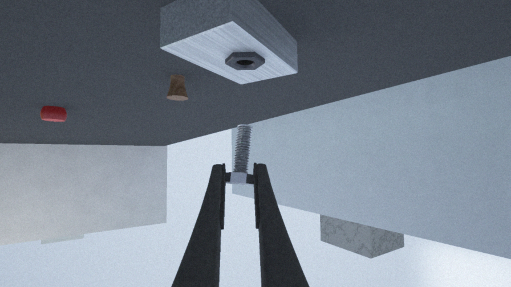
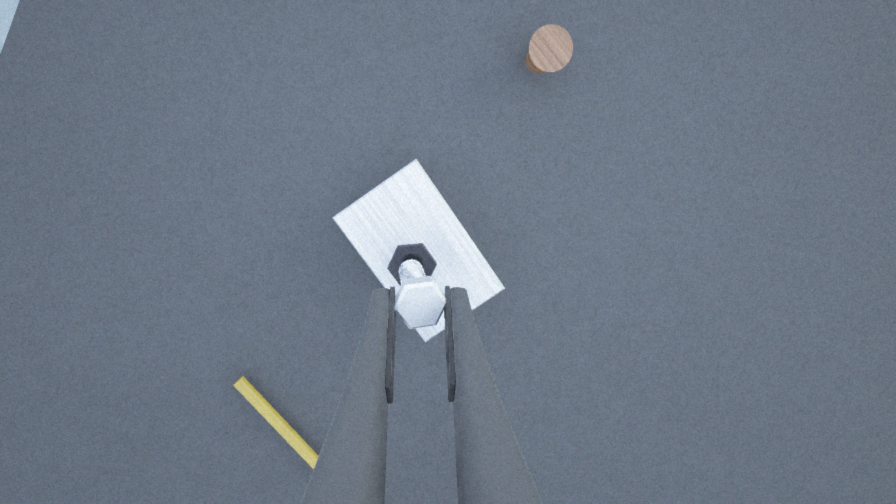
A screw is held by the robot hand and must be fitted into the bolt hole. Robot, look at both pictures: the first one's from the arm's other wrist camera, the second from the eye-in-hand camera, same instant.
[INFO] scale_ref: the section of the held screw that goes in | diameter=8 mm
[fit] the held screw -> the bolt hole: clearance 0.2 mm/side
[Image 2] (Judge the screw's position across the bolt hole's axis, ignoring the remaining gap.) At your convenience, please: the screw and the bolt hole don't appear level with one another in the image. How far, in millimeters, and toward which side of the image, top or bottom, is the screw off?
Toward the top, 5.1 mm
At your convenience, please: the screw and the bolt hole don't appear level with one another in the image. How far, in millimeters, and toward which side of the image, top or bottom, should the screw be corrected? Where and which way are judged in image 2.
Toward the bottom, 5.1 mm
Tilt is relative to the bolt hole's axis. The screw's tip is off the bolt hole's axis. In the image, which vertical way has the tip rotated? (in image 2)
Up
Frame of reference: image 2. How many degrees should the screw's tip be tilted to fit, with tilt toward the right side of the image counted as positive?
6.6°
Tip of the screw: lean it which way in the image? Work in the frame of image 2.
Right
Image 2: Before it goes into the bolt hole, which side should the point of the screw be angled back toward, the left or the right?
It should be angled back toward the right.
